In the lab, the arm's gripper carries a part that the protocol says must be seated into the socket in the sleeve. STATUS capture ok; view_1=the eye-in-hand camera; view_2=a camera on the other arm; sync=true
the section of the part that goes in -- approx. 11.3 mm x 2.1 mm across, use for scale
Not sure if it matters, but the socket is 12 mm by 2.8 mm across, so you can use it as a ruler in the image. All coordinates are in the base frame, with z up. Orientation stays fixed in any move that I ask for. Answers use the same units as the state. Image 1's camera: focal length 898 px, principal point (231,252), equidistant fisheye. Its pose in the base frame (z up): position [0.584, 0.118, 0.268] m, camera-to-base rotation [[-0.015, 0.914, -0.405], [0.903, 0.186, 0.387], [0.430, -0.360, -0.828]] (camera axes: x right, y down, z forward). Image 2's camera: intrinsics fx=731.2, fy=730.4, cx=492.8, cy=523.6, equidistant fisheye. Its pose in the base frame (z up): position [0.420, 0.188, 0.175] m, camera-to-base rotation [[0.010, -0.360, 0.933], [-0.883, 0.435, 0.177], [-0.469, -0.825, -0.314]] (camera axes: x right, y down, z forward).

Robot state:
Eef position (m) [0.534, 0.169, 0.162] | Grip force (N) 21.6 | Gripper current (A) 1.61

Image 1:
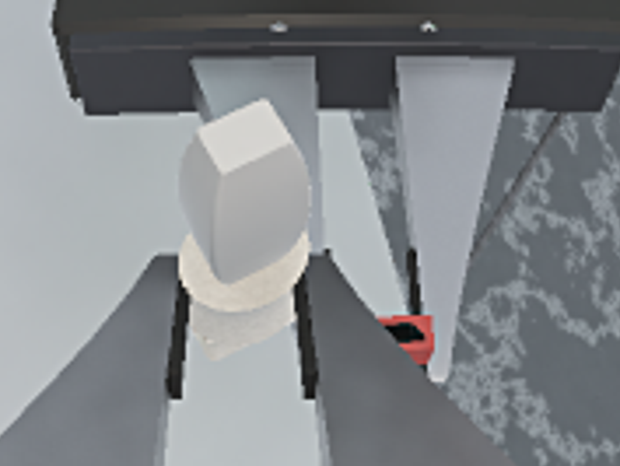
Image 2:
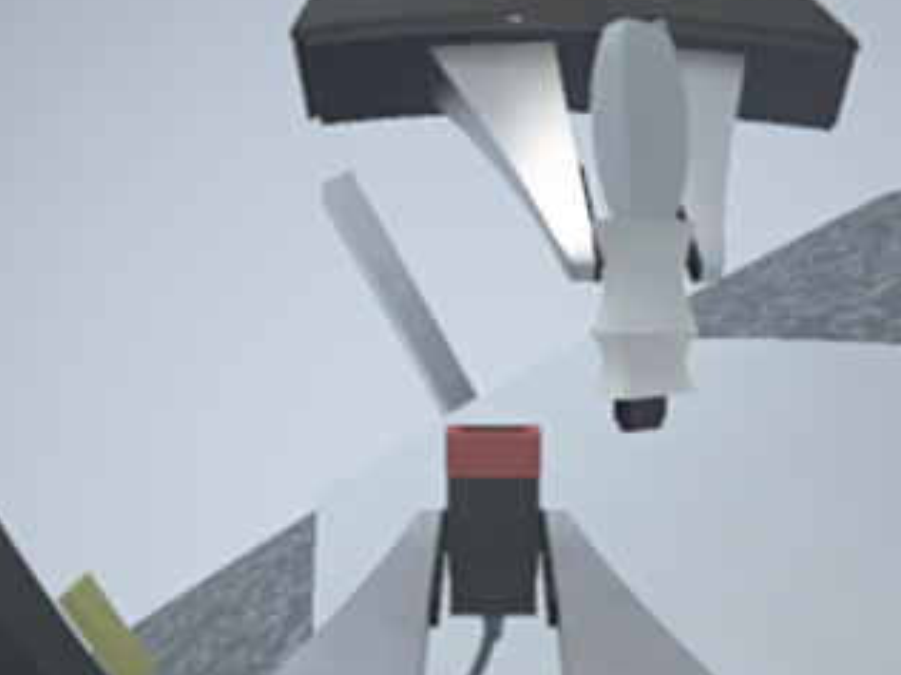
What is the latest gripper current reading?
1.61 A
